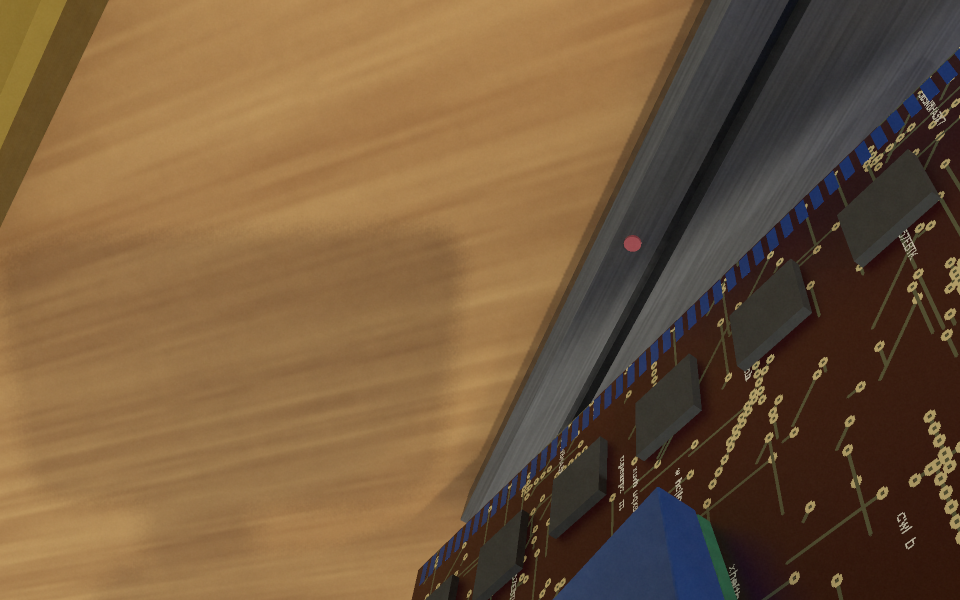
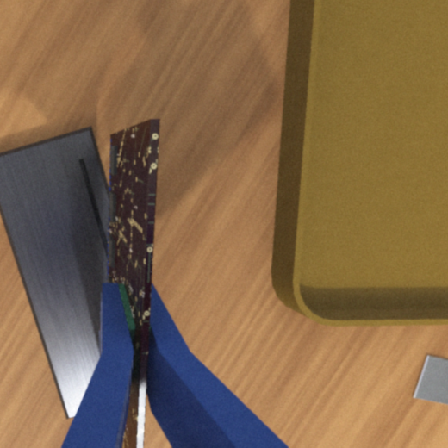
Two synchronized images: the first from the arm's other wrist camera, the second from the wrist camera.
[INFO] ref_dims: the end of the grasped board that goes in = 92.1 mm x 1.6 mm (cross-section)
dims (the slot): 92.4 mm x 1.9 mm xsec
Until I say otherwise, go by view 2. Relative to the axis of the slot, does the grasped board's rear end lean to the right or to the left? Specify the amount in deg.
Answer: Left, 3.2 deg
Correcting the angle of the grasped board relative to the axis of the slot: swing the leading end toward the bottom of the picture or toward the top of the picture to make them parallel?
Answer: Down
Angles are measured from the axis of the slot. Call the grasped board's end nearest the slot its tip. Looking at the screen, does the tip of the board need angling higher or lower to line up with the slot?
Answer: Lower
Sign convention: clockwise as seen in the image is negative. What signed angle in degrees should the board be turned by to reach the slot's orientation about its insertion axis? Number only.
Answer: 16.5
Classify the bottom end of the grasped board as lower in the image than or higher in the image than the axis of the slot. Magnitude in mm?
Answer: Higher, 5.5 mm
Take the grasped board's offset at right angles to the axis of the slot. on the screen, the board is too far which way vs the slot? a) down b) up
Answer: b
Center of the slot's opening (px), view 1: [662, 254]
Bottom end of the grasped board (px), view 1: [648, 355]
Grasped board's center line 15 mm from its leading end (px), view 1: [650, 442]
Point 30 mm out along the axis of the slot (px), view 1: [638, 423]
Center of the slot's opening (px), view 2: [113, 272]
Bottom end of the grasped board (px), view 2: [109, 265]
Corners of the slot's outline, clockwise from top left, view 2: [79, 164], [84, 163], [145, 372], [140, 374]
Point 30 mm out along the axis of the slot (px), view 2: [132, 298]
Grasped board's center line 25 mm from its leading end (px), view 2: [119, 295]
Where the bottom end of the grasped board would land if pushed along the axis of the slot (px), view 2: [104, 258]
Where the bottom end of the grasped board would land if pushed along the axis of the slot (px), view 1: [656, 301]
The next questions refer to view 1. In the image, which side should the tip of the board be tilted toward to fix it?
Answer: Right
